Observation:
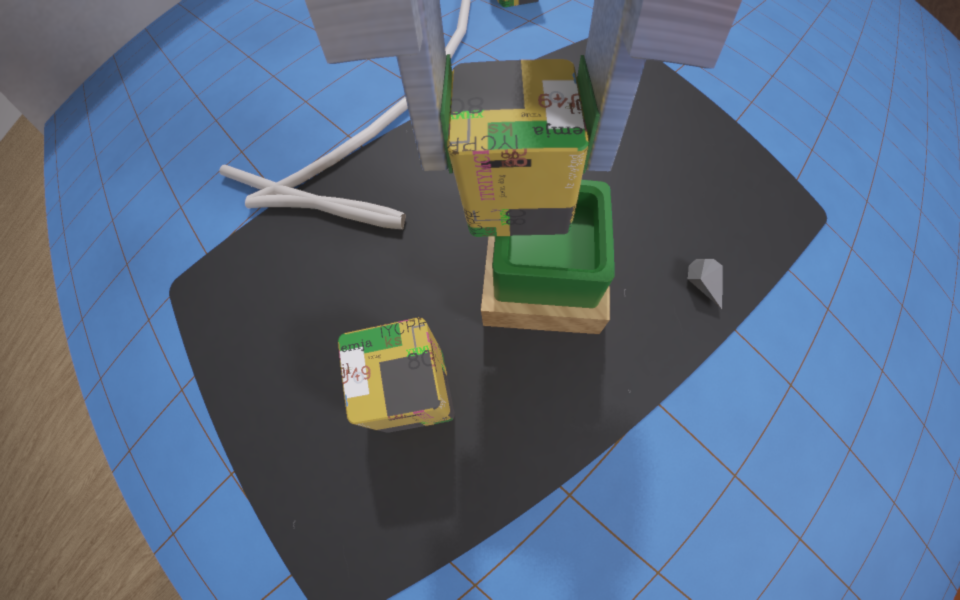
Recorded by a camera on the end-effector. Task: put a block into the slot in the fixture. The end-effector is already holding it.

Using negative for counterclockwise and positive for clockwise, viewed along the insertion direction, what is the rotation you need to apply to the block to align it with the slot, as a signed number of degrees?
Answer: +5.1°
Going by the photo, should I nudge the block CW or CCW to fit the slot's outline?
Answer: Nudge it 5.1° CW.
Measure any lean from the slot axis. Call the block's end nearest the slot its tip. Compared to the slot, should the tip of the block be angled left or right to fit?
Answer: Left.
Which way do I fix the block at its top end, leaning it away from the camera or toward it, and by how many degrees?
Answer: Away from the camera, 3.7°
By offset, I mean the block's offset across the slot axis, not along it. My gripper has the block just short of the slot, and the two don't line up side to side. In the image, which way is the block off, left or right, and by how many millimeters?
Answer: Left, 14 mm
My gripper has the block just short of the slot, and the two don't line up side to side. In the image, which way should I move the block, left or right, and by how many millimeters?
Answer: Right, 14 mm
